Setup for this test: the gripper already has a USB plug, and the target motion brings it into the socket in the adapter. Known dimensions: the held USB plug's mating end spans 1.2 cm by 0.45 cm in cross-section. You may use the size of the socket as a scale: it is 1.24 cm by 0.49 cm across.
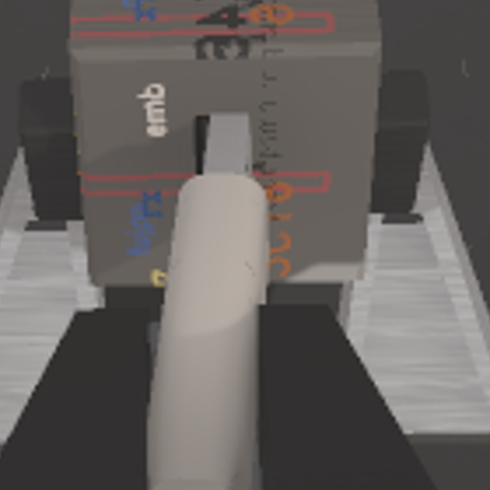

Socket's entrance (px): (216,154)
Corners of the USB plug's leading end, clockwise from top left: (210,112), (250,112), (253,194), (215,193)
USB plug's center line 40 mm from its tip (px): (203,416)
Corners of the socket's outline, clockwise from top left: (194,115), (237,114), (237,192), (195,193)
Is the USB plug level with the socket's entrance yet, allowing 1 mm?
Yes
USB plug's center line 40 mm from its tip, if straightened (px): (243,435)
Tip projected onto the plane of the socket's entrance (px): (232,149)
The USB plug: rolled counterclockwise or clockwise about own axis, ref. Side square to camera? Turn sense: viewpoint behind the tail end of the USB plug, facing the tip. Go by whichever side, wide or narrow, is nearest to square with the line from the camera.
Counterclockwise
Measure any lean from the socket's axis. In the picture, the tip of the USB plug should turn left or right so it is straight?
left
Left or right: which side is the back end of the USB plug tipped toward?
Left
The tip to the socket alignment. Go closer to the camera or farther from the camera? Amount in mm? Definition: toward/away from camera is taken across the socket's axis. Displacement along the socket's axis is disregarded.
Farther, 0.8 mm
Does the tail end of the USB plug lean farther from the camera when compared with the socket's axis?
No
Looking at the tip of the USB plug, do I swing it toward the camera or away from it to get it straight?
Toward
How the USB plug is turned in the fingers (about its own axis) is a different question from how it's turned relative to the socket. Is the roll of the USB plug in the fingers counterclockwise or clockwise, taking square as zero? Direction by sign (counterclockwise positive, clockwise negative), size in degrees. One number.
2
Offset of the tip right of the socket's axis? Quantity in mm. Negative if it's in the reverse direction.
1.8
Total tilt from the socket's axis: 7°
